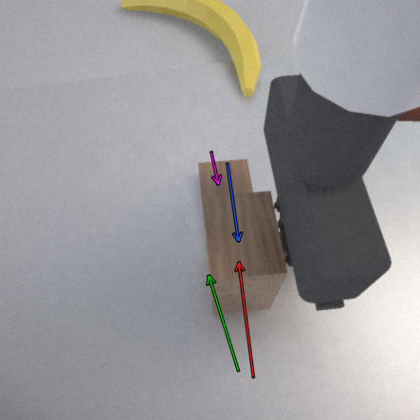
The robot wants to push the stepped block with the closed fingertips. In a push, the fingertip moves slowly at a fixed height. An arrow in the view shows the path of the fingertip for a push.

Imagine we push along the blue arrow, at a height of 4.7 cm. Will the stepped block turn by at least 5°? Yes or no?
No
